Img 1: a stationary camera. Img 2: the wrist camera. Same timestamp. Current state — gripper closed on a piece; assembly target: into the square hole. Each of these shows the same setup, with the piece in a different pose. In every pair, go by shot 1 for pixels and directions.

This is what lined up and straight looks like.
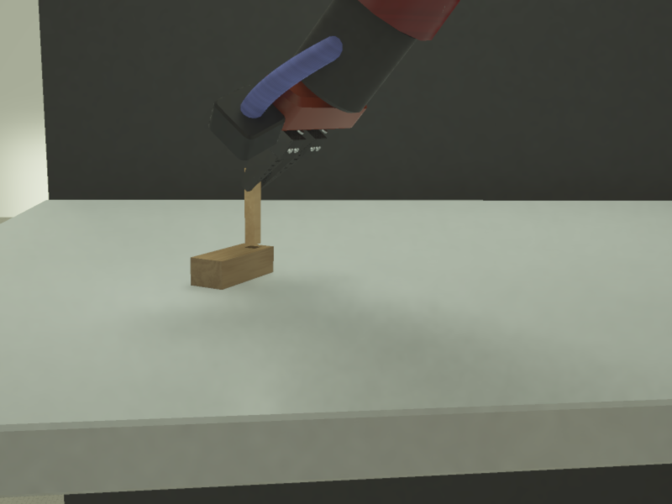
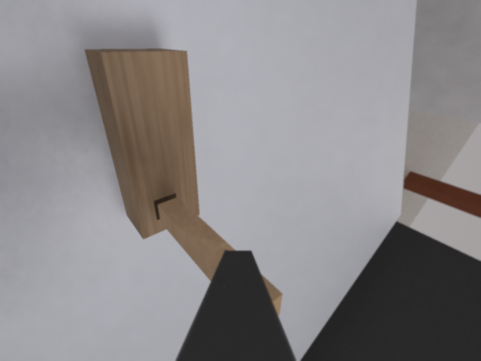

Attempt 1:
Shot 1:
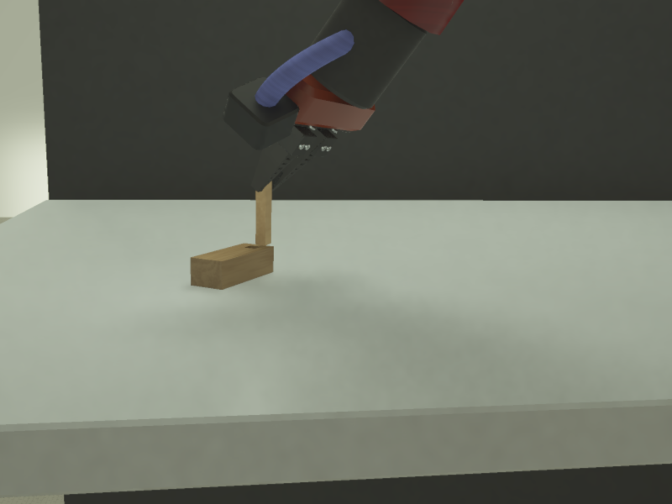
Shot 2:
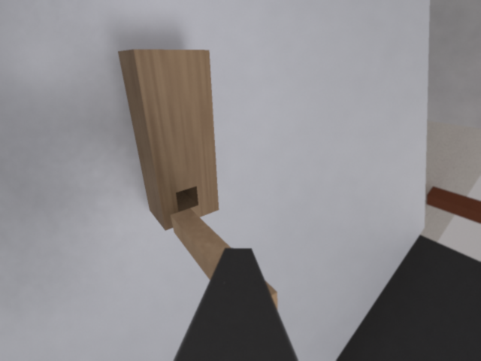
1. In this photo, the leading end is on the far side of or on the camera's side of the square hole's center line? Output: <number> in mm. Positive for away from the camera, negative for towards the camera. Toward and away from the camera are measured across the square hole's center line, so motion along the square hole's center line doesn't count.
+4.3
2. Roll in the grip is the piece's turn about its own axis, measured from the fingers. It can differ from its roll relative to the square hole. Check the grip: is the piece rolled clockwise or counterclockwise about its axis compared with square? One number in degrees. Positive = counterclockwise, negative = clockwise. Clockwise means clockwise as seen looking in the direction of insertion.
0
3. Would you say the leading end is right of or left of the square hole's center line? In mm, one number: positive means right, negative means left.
+7.8
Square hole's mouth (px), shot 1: [252, 247]

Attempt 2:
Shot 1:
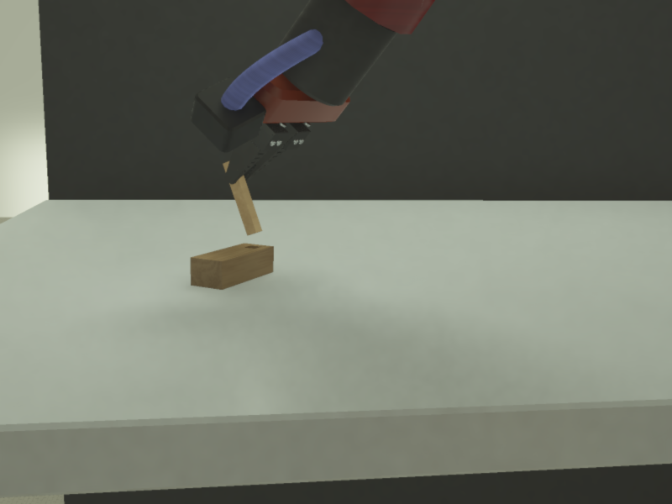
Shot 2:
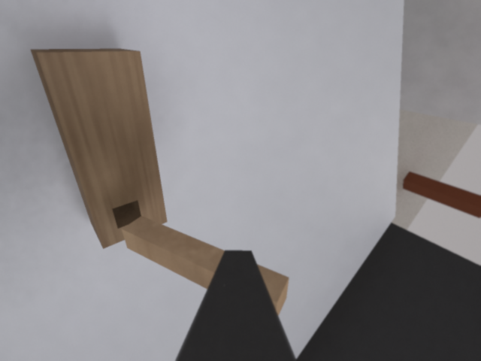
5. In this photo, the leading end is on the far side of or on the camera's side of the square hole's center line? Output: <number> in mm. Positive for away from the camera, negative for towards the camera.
+0.1
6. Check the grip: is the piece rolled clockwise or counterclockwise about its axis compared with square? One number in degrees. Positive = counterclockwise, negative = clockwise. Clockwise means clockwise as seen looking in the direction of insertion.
0
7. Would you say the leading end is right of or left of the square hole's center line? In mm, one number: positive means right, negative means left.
+1.6
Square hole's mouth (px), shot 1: [252, 247]

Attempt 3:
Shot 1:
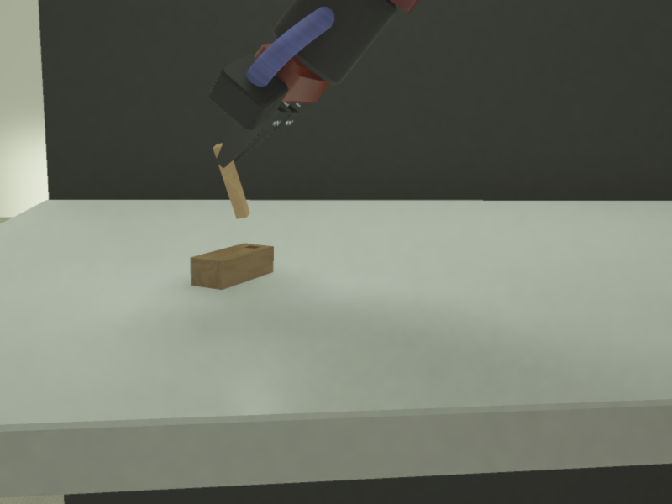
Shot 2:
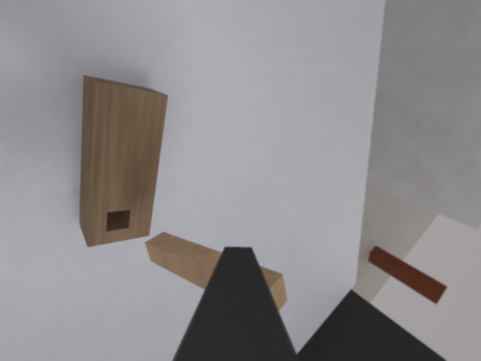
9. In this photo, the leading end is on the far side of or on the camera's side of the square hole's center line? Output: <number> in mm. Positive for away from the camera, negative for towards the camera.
+4.5
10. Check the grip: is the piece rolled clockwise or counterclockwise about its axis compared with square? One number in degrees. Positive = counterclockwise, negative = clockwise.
-2
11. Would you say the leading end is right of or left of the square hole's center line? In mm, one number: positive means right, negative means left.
-6.7
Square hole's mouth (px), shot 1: [252, 247]

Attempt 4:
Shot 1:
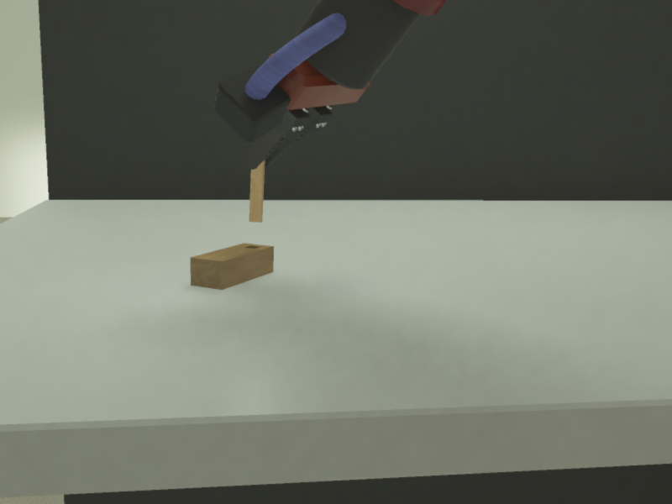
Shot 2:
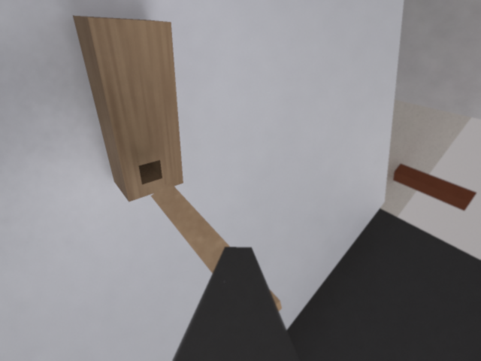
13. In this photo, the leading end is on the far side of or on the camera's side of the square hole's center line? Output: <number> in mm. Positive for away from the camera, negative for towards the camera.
-1.5
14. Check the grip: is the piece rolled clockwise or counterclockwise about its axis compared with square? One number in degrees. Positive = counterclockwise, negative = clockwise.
+23
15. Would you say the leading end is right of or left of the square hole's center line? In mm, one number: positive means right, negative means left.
+2.2
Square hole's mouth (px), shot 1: [252, 247]

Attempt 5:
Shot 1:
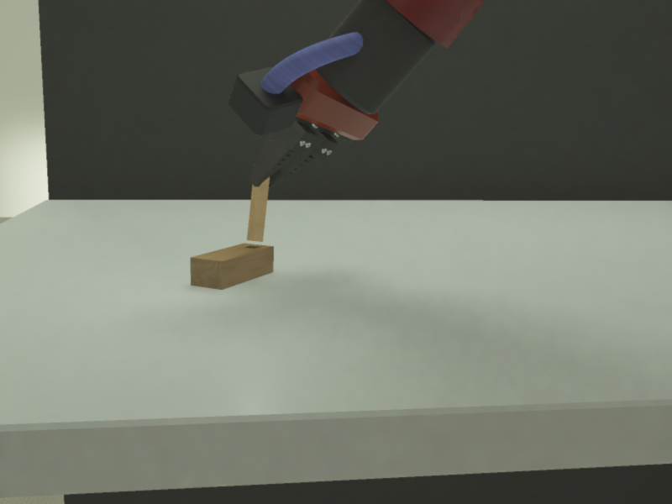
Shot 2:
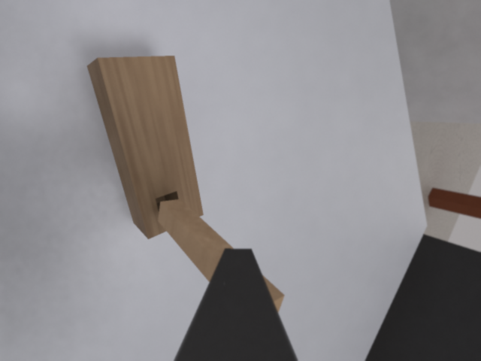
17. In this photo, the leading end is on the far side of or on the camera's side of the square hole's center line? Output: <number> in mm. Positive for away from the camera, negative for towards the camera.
-0.9
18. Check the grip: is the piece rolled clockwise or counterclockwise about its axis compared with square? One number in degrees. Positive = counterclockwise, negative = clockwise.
-15
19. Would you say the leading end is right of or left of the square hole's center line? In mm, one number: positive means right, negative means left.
+1.5
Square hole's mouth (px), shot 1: [252, 247]
